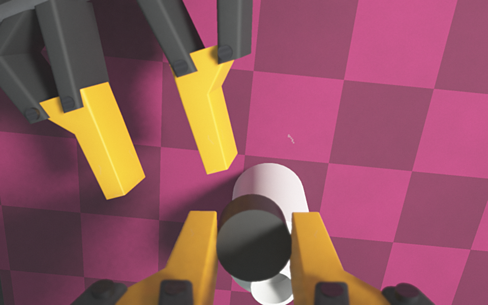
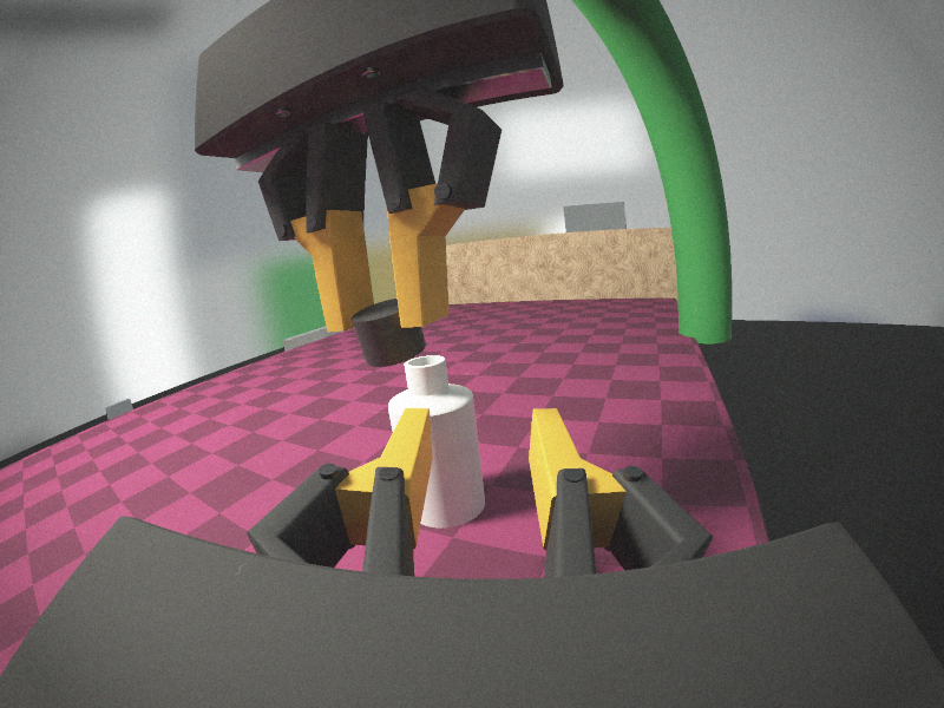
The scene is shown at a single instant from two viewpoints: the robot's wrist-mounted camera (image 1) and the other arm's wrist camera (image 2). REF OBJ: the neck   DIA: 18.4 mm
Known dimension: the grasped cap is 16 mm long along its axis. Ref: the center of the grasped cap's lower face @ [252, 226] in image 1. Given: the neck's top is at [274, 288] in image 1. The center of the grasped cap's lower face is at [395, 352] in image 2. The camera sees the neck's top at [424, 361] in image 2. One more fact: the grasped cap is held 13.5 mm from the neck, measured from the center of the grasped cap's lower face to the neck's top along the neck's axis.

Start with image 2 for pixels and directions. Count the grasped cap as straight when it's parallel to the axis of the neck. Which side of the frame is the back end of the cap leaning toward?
Left
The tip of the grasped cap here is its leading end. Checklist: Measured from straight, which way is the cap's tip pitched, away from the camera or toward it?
The tip is pitched 8° away from the camera.
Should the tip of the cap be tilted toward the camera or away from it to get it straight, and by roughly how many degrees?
Toward the camera, 8°
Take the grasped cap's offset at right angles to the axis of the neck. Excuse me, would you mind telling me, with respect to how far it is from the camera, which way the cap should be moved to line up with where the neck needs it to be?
Farther from the camera
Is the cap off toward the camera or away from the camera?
toward the camera
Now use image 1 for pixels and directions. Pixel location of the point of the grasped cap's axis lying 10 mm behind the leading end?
[253, 238]
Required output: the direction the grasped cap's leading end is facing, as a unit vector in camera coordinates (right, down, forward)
[-0.02, -0.18, 0.98]
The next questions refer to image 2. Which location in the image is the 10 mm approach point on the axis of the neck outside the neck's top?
[421, 338]
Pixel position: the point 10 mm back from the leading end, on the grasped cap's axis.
[387, 326]
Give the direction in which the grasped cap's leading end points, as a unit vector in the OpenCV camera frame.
[0.21, 0.89, 0.40]
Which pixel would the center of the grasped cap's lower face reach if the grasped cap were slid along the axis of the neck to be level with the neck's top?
[401, 389]
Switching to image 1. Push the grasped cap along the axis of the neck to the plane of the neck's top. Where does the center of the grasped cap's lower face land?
[252, 205]
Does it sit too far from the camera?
No.
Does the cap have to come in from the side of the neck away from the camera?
No
